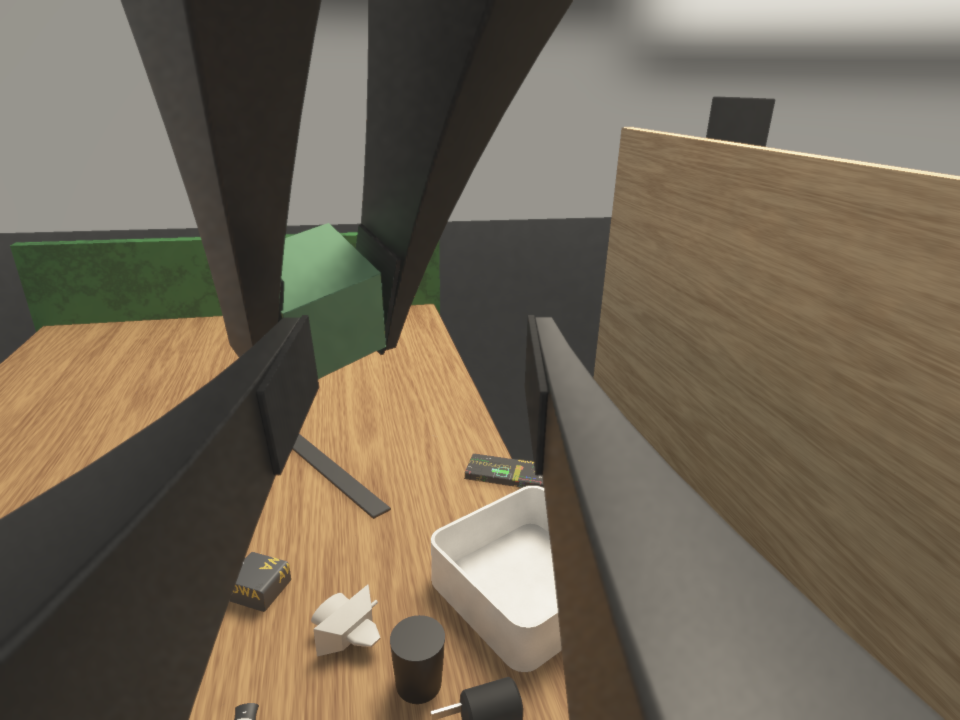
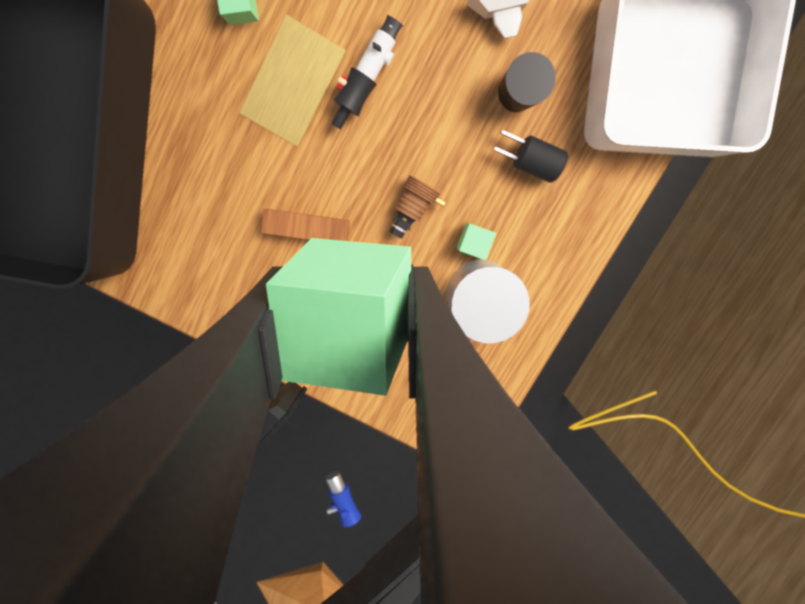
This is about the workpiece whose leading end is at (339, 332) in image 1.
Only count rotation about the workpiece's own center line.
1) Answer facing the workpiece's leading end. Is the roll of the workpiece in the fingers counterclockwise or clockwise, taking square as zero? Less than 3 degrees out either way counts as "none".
counterclockwise

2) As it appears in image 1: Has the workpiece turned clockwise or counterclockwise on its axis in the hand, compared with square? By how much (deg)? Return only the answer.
counterclockwise, 13 degrees

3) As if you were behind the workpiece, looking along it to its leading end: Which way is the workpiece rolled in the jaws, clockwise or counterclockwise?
clockwise

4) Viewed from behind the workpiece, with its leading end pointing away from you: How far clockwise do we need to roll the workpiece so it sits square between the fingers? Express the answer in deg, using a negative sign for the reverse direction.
-13
